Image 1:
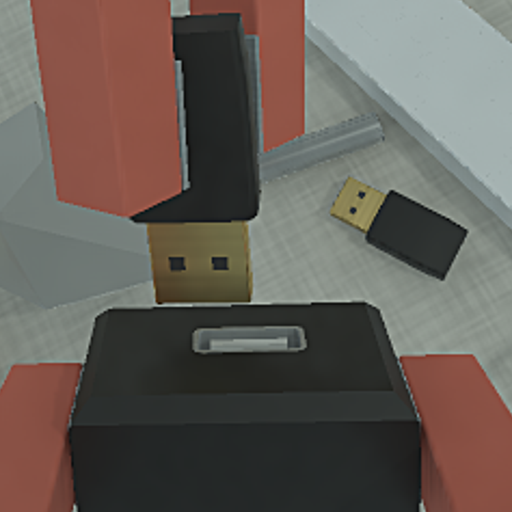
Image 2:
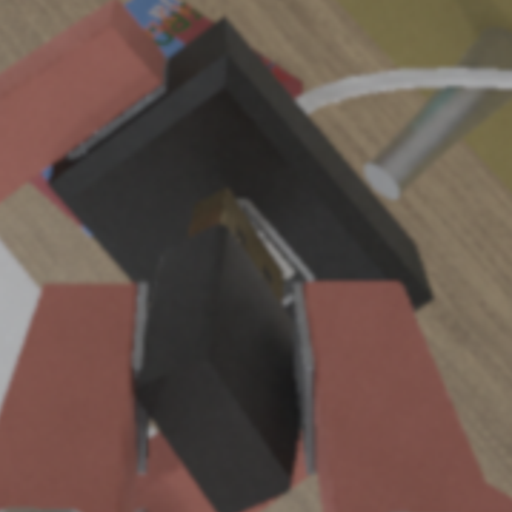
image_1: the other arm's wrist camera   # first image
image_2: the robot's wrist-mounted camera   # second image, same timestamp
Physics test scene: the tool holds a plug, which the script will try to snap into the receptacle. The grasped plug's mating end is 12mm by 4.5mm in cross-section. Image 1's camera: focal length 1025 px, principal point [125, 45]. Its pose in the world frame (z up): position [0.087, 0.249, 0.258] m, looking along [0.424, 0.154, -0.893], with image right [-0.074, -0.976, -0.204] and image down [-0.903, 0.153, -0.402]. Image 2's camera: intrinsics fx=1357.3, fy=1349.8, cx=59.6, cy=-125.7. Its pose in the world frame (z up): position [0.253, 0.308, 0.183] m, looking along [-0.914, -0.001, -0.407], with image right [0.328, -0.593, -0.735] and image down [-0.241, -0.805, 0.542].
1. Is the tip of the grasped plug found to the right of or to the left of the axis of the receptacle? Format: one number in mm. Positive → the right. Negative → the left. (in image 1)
-5
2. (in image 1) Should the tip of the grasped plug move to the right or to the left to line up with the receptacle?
Right
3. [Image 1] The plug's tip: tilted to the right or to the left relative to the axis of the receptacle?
Right
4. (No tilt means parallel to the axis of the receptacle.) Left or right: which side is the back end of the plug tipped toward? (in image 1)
Left
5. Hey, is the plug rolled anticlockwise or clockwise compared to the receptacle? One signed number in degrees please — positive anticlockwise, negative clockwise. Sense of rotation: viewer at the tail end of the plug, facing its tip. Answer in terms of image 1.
-6.0
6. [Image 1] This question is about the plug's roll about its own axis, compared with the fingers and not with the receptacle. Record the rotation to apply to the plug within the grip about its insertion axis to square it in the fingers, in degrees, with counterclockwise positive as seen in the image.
-30.8°
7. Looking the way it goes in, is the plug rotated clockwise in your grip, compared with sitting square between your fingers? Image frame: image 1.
No
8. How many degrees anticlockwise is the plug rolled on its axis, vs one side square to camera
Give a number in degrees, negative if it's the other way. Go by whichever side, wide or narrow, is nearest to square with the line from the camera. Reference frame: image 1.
-9.1
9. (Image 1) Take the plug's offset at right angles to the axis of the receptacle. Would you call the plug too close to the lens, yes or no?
No
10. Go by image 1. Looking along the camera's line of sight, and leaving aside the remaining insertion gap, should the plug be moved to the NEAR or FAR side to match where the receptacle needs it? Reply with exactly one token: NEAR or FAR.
NEAR
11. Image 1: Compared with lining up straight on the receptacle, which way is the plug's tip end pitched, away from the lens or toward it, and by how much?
Away from the lens, 5.1°
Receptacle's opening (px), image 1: [248, 339]
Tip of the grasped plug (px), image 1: [204, 295]
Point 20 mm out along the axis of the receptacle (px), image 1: [241, 187]
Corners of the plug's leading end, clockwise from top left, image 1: [160, 286], [253, 285], [251, 304], [155, 305]
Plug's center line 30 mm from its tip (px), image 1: [181, 69]
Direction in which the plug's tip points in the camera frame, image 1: [0.11, 0.95, 0.28]
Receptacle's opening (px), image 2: [258, 253]
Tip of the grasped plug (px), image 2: [239, 238]
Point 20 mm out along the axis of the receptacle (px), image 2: [267, 348]
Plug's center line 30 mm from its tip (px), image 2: [218, 401]
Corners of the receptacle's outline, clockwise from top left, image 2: [206, 226], [242, 201], [310, 281], [275, 305]
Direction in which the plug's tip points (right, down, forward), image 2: [0.19, -0.24, 0.95]
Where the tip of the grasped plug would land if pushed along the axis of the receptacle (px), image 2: [238, 215]
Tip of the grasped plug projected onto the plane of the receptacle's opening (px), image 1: [207, 336]
